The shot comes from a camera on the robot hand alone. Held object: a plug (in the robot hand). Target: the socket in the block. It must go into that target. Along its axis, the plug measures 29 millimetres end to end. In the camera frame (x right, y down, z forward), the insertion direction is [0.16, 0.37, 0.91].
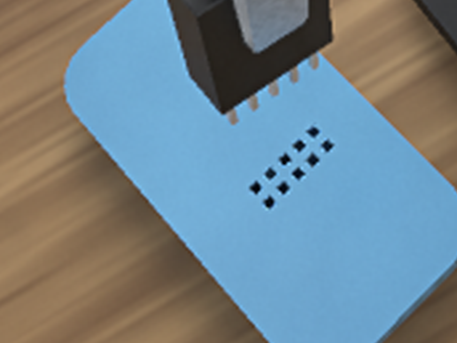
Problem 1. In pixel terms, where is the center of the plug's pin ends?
(267, 85)
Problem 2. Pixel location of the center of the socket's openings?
(291, 167)
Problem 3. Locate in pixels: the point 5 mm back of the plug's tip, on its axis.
(263, 65)
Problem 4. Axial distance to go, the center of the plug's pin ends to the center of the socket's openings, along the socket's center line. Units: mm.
Unclear when looking along the axis: probably 35 to 56 mm. A look from the side would help.
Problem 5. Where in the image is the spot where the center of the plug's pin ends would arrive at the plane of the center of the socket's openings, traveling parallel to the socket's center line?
(313, 149)
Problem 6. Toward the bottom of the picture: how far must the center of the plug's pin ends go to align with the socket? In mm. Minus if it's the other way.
2.9
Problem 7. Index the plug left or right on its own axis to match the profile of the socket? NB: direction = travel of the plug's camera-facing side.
Right
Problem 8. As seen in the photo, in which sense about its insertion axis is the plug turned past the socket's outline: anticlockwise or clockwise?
clockwise
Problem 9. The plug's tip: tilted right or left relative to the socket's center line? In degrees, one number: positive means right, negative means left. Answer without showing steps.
-4.1
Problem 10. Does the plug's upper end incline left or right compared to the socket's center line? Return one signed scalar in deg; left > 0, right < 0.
-4.1
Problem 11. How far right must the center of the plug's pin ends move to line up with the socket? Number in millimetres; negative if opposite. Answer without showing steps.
-4.0
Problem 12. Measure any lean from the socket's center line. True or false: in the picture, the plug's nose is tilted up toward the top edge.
False
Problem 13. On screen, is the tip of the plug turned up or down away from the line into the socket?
down
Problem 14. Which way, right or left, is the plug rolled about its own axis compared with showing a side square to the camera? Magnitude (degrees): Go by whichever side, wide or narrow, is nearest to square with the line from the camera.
26.1° right
